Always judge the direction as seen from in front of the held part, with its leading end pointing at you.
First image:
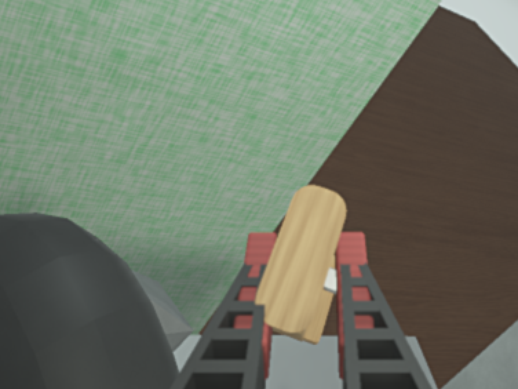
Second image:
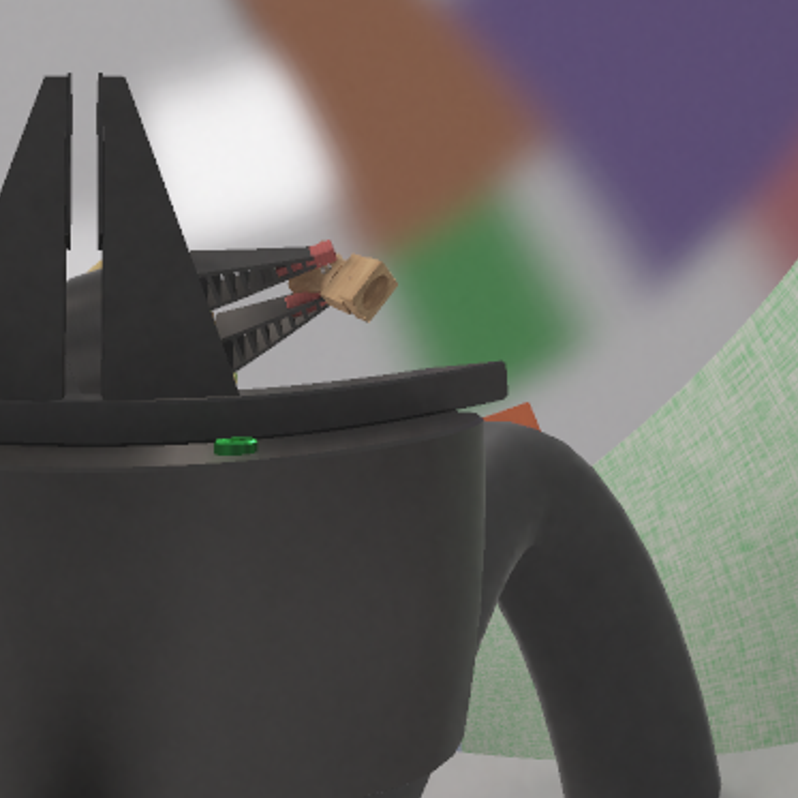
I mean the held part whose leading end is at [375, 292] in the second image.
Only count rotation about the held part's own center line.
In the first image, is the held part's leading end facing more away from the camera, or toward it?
Away
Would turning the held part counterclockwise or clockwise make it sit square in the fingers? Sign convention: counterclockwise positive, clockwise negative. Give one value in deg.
-19
